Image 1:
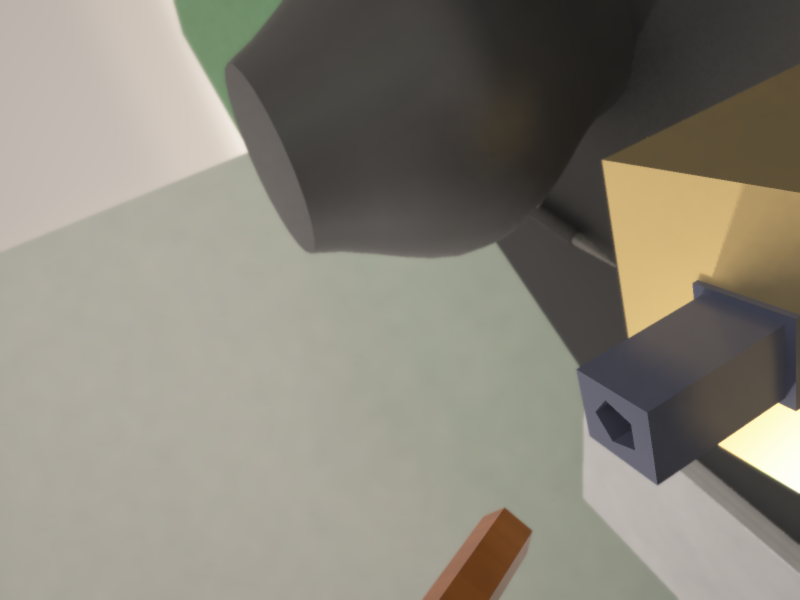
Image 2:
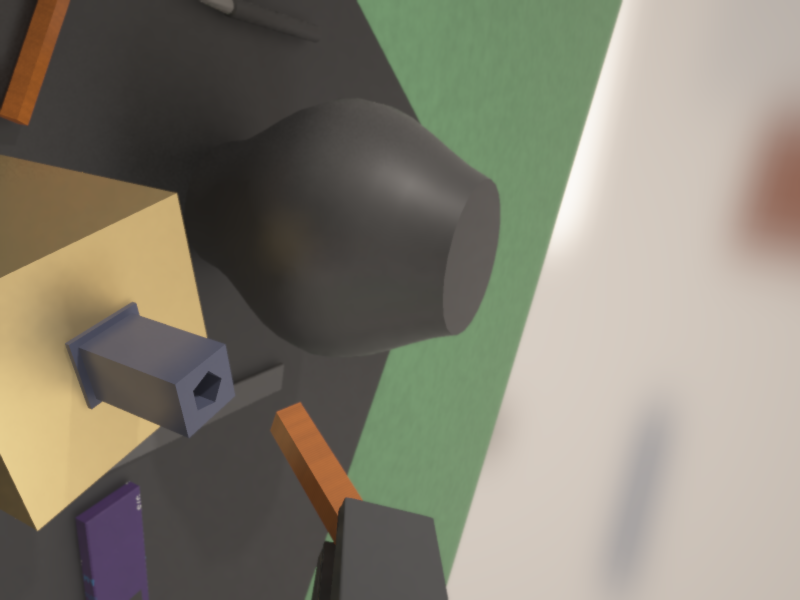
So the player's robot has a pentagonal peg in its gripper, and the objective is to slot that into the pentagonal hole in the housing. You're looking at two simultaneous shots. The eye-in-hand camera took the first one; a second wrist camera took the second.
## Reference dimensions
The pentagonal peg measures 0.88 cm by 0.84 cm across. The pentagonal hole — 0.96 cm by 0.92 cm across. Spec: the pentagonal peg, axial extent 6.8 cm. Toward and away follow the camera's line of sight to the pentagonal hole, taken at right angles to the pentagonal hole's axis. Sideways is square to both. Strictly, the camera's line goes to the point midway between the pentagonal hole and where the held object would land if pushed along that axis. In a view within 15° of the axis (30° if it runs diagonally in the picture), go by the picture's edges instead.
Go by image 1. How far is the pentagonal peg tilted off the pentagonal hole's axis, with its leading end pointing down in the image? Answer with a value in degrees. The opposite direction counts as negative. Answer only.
-16
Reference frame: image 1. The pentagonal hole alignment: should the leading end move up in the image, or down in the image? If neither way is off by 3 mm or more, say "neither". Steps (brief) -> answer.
Leading end at (508, 530), pentagonal hole at (615, 425)
Gap along the axis ≈ 25.8 mm
Pushed straight in, it lands at (629, 451)
Its miss has a component of 29.2 px down in the image
Scale that way ≈ 6.21 px/mm
Offset = 29.2 / 6.21 = 4.7 mm
=> Up
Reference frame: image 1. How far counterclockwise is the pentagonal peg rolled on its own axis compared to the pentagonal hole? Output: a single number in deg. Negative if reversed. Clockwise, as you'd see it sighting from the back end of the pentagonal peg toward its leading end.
-15
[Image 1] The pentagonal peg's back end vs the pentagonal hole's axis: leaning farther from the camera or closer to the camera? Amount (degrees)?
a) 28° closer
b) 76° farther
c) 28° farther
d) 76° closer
a
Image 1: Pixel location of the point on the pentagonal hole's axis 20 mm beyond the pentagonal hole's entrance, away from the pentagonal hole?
(522, 484)
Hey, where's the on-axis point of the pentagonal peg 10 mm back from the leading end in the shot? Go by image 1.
(479, 573)
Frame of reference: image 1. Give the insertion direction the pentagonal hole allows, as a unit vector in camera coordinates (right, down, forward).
[0.86, -0.43, 0.26]
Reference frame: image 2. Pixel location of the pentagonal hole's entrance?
(207, 390)
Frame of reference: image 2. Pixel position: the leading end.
(289, 418)
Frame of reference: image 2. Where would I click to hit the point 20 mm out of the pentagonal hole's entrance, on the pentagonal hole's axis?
(276, 416)
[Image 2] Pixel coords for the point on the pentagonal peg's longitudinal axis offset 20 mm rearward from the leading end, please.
(333, 491)
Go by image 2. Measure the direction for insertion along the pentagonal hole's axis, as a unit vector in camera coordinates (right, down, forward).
[-0.89, -0.23, 0.40]
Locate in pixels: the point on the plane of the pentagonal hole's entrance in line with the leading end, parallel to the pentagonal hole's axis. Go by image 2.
(196, 383)
